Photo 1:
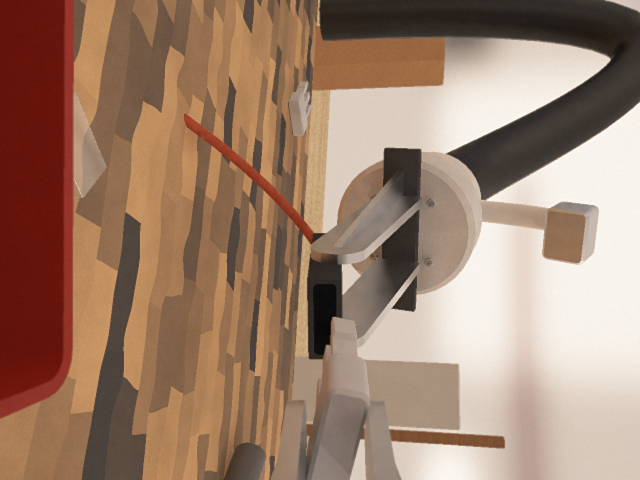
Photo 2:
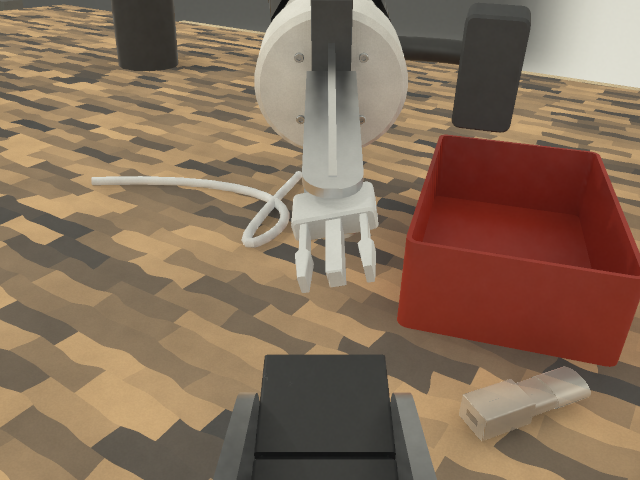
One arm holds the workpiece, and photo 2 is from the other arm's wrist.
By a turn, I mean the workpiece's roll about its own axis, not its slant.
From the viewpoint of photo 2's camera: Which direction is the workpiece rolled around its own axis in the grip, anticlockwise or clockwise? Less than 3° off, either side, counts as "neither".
anticlockwise

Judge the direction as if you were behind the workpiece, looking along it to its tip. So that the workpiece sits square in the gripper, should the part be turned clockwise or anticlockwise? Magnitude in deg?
anticlockwise, 12°
